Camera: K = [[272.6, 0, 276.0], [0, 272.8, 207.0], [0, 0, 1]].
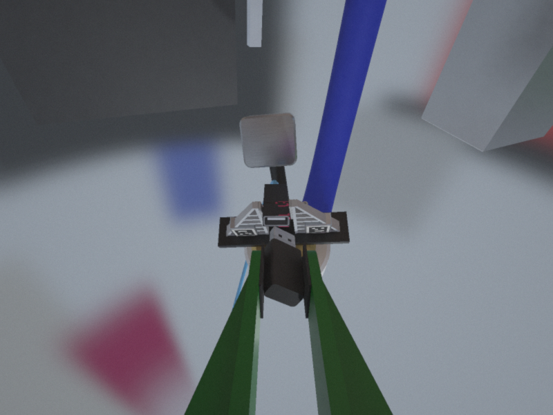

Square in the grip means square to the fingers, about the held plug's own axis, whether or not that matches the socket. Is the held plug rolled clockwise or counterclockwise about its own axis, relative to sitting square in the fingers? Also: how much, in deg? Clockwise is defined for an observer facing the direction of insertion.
clockwise, 31°

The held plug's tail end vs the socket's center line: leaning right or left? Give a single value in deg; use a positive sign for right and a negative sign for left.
-1

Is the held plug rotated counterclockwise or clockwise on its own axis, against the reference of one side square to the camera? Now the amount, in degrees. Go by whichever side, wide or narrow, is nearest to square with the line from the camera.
clockwise, 33°

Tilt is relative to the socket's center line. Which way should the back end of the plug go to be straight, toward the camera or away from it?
Toward the camera, by 4°.

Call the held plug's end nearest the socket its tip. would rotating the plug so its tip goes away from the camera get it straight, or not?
yes

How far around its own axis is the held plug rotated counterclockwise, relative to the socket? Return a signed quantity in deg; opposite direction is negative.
-31

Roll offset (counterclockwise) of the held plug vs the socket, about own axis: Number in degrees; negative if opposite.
-31
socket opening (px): [276, 221]
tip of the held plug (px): [282, 233]
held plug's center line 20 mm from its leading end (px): [283, 262]
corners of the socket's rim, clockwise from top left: [264, 217], [287, 217], [287, 224], [264, 224]
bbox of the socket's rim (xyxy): [264, 217, 287, 224]
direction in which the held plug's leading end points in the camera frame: [0.00, -0.55, 0.84]
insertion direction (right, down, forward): [-0.01, -0.49, 0.87]
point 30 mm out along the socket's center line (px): [277, 256]
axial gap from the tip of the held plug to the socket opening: 12.2 mm
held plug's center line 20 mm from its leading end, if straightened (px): [283, 259]
